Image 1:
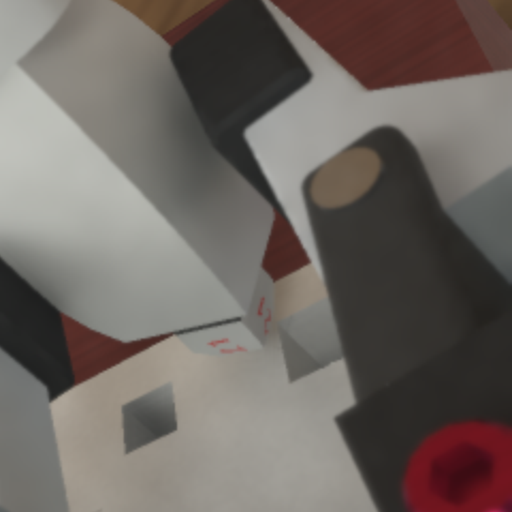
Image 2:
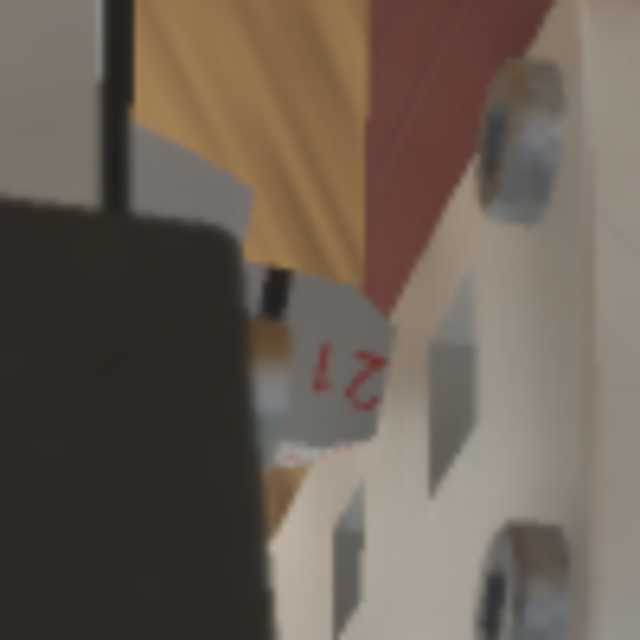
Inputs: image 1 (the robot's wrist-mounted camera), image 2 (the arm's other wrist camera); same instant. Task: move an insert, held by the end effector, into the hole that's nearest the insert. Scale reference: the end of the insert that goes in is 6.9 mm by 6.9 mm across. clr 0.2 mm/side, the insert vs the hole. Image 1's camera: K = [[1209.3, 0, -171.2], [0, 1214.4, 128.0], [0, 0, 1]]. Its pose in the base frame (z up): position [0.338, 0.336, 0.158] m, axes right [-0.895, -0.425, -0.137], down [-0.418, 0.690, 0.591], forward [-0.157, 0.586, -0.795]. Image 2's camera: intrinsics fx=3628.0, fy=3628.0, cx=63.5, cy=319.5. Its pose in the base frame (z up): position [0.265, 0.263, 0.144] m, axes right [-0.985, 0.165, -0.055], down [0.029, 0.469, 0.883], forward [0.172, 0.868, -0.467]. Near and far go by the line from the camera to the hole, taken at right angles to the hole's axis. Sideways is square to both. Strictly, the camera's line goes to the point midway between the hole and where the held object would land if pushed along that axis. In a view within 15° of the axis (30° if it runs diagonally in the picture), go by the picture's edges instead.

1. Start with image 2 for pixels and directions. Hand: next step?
Swing the insert's back end 5 degrees toward the bottom of the picture, pivoting on its tip. Twist it 19 degrees counterclockwise, as seen from its back end. Move the insert 1 mm toward the top of the picture and 6 mm to the near side. Then guide it straight in.

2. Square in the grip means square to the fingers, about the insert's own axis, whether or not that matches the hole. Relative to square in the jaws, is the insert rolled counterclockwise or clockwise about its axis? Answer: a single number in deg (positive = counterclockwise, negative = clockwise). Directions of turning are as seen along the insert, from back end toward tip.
-28
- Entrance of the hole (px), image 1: (319, 334)
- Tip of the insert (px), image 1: (247, 332)
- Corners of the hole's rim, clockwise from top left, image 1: (276, 322), (349, 285), (367, 346), (289, 383)
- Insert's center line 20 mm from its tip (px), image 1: (112, 186)
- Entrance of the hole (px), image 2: (452, 381)
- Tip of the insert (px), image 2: (374, 389)
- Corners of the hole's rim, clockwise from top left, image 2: (476, 256), (476, 424), (428, 503), (430, 340)
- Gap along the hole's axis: 2 mm
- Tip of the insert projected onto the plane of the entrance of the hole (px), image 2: (417, 394)
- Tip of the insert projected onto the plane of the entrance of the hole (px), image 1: (259, 343)
